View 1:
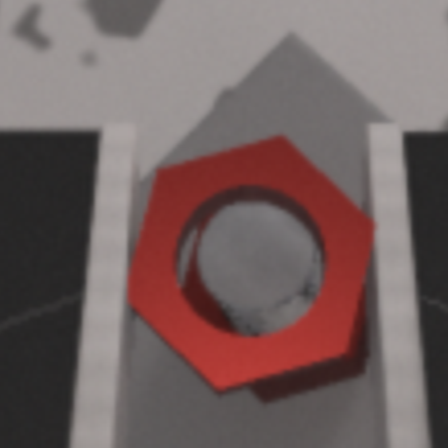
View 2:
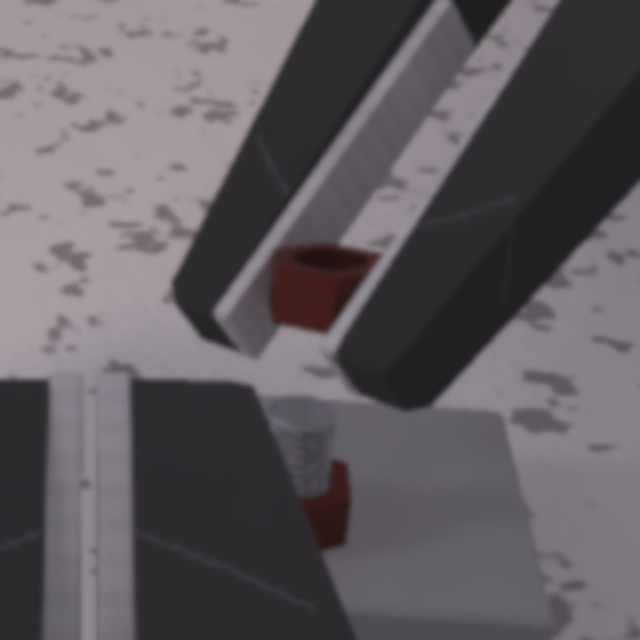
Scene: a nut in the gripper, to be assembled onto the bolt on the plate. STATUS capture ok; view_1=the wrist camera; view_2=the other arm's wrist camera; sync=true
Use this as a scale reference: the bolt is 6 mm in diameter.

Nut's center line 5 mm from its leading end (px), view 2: [330, 260]
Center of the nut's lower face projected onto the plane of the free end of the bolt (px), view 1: [276, 311]

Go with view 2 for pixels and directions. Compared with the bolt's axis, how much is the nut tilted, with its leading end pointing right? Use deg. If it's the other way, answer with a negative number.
+3

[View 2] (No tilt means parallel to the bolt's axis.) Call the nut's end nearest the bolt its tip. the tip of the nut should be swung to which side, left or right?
left
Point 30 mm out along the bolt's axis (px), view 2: [340, 82]

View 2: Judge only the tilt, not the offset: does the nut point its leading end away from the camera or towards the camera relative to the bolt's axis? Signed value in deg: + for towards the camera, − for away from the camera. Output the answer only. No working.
+11

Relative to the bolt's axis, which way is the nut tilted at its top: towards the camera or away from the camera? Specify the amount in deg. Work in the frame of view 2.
11° away
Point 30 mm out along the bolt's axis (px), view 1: [123, 45]
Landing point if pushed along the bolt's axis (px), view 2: [317, 395]
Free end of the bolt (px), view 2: [302, 410]
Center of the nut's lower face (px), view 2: [326, 317]

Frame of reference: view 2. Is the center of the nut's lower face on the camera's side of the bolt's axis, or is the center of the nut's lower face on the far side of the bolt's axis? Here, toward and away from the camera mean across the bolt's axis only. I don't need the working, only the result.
Far side

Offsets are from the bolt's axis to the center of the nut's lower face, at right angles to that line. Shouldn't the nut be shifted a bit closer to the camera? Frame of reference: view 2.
Yes
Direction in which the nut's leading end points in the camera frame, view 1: [0.00, 0.22, 0.98]
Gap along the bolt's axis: 7.7 mm
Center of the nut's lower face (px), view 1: [250, 273]
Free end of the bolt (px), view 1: [256, 251]

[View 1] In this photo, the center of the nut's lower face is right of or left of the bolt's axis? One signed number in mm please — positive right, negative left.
+0.9

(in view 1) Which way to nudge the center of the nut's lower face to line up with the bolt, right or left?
Left
